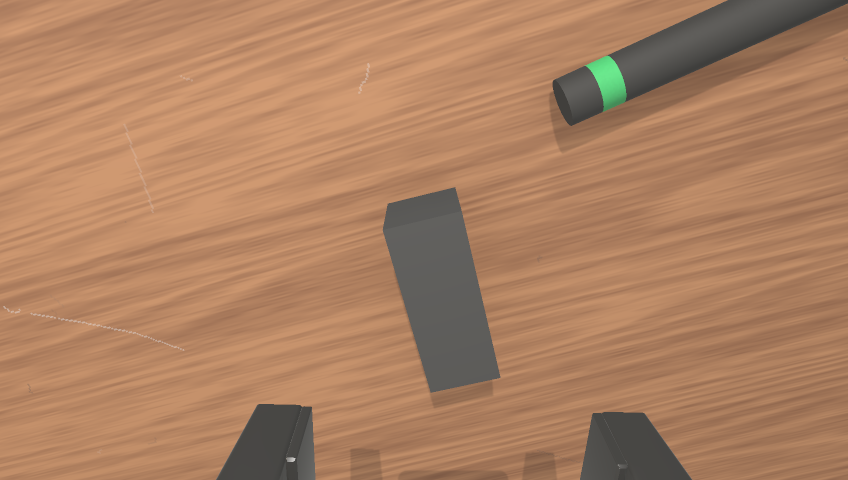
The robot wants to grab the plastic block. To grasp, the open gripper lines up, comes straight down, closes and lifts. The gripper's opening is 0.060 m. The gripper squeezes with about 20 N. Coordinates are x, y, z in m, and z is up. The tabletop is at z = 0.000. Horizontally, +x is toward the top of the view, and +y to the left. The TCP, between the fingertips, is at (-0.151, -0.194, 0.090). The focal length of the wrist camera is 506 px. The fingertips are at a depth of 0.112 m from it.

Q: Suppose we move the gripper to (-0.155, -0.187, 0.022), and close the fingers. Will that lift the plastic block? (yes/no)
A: yes

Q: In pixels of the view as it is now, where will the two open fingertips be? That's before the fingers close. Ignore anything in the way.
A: (330, 313) and (502, 318)

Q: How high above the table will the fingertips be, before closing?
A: 0.022 m

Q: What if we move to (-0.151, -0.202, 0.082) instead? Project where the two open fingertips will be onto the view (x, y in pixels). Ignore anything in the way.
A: (351, 423) and (605, 428)

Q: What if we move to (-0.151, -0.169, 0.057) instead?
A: (244, 360) and (458, 366)

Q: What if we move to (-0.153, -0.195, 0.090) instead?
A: (316, 454) and (584, 459)

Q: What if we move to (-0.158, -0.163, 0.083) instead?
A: (187, 451) and (441, 456)
